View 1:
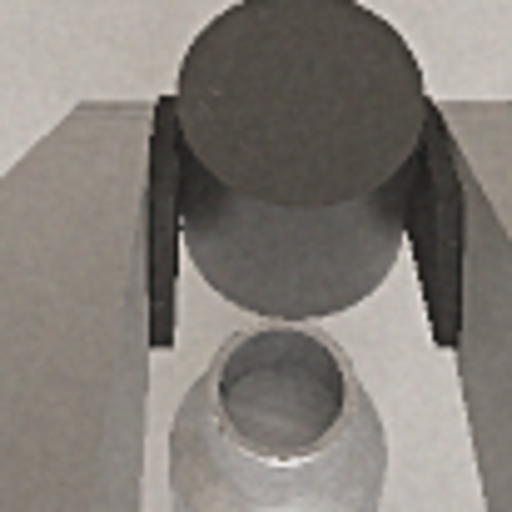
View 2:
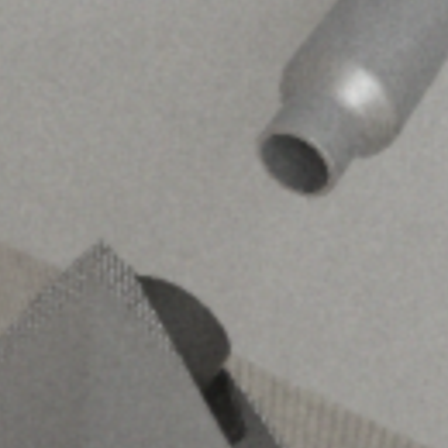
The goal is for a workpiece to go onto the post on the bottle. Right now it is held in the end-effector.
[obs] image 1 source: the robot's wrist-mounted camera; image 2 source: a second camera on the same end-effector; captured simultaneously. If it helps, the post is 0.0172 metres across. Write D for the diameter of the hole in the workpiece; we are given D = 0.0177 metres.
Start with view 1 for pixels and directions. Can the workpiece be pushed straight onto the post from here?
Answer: Yes. It's lined up and straight, so push it straight on.
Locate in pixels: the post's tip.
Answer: (282, 388)
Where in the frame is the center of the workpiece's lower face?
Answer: (292, 215)
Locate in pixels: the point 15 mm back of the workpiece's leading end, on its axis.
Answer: (297, 135)
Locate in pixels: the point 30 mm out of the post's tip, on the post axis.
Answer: (290, 269)
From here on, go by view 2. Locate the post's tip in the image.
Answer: (294, 163)
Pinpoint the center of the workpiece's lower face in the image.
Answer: (176, 321)
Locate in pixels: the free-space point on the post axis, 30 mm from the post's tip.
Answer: (212, 273)
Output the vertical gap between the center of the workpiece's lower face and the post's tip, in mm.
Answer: 41.5
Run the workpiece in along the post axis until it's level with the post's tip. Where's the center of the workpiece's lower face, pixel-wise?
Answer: (295, 164)
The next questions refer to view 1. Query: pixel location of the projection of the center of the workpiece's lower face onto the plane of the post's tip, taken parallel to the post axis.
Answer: (280, 388)
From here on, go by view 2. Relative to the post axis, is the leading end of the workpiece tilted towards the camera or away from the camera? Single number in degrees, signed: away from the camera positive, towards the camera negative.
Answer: 0
